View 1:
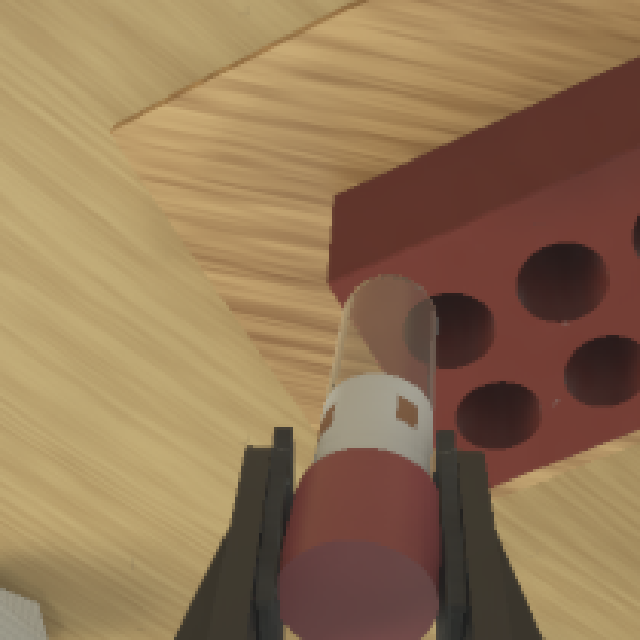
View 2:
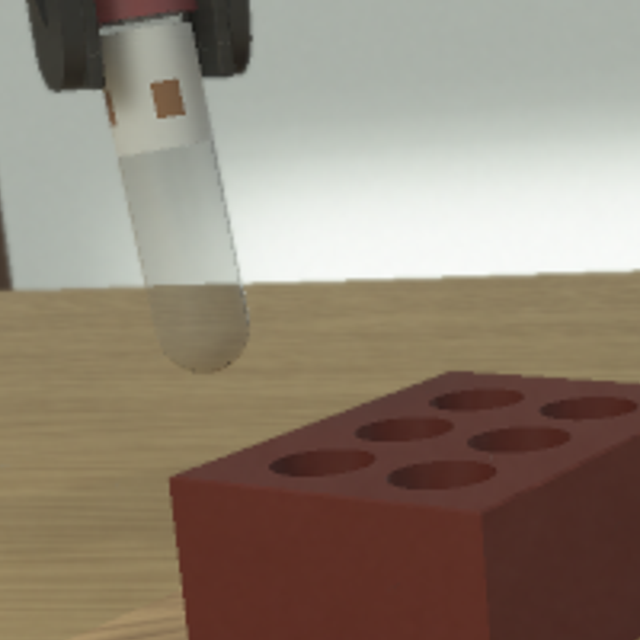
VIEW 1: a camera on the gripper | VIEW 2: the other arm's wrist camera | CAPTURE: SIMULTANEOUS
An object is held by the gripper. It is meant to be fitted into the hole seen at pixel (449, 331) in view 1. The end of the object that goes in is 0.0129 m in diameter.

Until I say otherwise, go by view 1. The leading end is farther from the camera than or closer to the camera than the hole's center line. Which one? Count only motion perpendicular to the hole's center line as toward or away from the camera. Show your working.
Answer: View 1: leading end at (391, 300), hole at (449, 331)
View 2: leading end at (211, 371), hole at (322, 462)
Let g be the gap along the axis, d the offset away from view 1's camera, and s the offset to the right in view 1
s ≈ -8.3 mm
In view 1 it looks -5.0 mm out along the axis: 0.57 g + 0.82 d + 0.03 s = -5.0
In view 2 it looks 13.8 mm out along the axis: 0.97 g - 0.22 d + 0.11 s = 13.8
Solving: g = 12.0 mm, d = -14.1 mm
=> Closer
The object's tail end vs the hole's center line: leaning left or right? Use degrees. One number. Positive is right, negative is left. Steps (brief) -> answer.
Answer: Leading end at (391, 300)
50 mm back along its center line: (365, 526)
If it were straight, that would be at (395, 559)
The difference has a component of 27.0 px left
At about 9.65 px/mm, that's 27.0 / 9.65 = 2.8 mm
Its tail end leans asin(2.8 / 50) = 3° that way, so its leading end points right
=> -3
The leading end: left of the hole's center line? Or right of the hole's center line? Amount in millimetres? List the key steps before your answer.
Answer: Leading end at (391, 300), hole at (449, 331)
Gap along the axis ≈ 12.0 mm
Pushed straight in, it lands at (391, 256)
Its miss has a component of 54.1 px left
Scale that way ≈ 6.53 px/mm
Offset = 54.1 / 6.53 = 8.3 mm
=> Left, 8.3 mm
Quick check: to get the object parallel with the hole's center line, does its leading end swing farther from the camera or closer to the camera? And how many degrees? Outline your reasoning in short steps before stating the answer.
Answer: Leading end at (391, 300)
50 mm back along its center line: (365, 526)
If it were straight, that would be at (395, 559)
The difference has a component of 31.7 px closer to the camera
At about 6.72 px/mm, that's 31.7 / 6.72 = 4.7 mm
Its tail end leans asin(4.7 / 50) = 5° that way, so its leading end points farther from the camera
=> Closer, 5 deg
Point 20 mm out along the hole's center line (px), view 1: (456, 411)
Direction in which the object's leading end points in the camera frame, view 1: [0.07, -0.41, 0.91]
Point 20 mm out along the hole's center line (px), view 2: (308, 315)
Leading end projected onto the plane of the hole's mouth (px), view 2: (221, 456)
